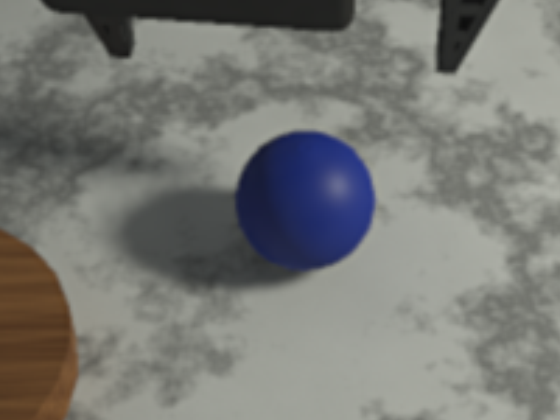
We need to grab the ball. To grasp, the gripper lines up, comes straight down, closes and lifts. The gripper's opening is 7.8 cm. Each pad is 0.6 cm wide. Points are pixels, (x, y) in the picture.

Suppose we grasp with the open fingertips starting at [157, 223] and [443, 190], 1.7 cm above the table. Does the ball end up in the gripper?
Yes
